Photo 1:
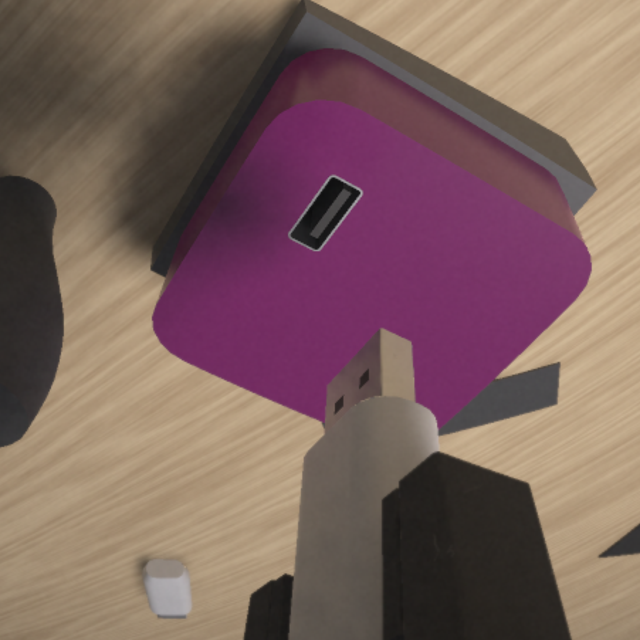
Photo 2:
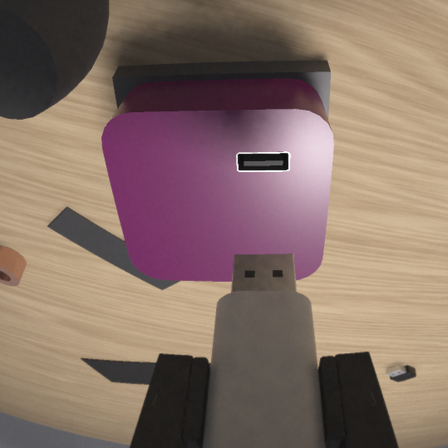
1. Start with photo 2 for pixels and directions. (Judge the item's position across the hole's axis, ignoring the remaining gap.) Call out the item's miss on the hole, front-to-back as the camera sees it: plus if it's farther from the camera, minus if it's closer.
+8 mm
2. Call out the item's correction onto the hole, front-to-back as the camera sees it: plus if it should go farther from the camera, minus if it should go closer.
-8 mm
